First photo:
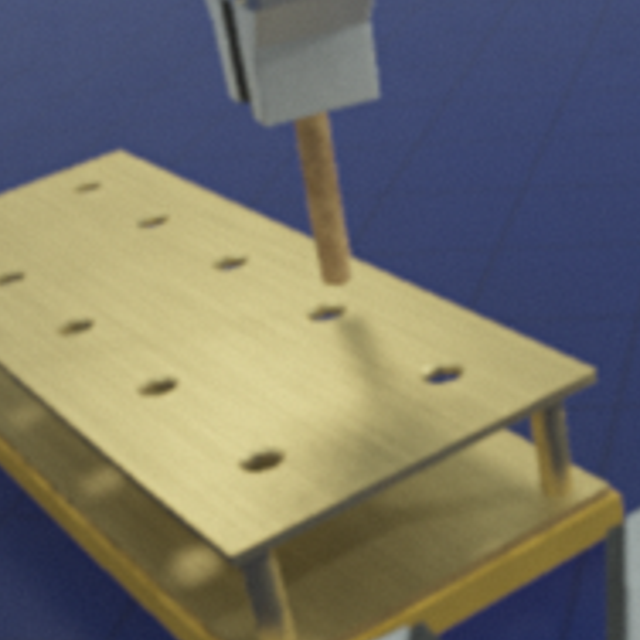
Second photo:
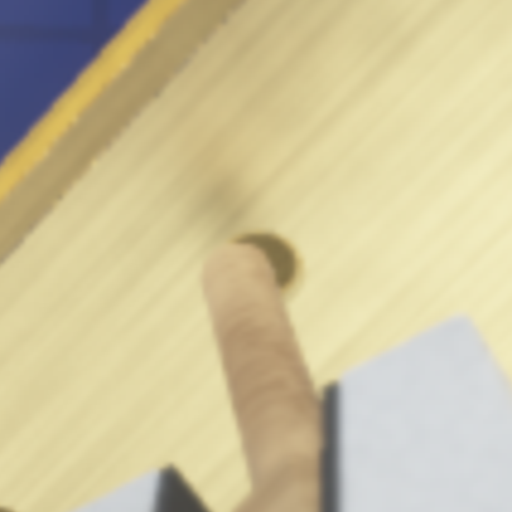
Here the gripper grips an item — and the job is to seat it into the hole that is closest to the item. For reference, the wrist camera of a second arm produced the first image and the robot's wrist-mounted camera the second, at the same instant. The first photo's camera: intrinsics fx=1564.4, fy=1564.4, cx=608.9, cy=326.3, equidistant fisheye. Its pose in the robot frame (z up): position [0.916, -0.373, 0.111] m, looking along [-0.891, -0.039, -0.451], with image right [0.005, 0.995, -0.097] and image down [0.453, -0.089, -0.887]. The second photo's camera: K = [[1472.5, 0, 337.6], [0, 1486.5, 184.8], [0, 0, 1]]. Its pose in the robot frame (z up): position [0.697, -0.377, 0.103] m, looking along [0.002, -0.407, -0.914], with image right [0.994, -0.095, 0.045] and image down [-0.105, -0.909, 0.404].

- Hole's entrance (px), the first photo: (325, 311)
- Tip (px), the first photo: (336, 277)
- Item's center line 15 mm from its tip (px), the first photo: (323, 198)
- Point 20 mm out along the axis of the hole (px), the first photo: (303, 198)
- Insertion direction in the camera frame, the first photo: [0.10, 0.89, 0.45]
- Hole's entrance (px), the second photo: (259, 272)
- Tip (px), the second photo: (236, 276)
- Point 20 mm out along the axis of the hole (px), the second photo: (258, 419)
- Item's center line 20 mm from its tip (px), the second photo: (277, 411)
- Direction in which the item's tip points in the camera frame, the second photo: [-0.19, -0.34, 0.92]
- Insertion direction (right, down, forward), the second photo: [-0.04, -0.40, 0.91]
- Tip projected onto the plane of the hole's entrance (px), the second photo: (237, 243)
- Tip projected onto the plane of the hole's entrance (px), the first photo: (342, 306)
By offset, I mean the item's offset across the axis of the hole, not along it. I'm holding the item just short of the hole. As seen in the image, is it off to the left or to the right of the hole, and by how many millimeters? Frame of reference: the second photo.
To the left, 1.7 mm
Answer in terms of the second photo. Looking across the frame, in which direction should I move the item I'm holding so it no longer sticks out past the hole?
To the right.
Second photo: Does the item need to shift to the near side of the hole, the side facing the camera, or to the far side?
far
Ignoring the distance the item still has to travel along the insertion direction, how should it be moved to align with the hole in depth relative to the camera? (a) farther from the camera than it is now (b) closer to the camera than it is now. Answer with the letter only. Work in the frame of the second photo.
a
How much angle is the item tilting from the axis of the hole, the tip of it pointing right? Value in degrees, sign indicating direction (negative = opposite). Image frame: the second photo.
-8
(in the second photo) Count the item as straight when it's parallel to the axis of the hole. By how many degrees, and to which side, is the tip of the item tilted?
8° to the left
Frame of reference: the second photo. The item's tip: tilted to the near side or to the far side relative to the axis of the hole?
Far side
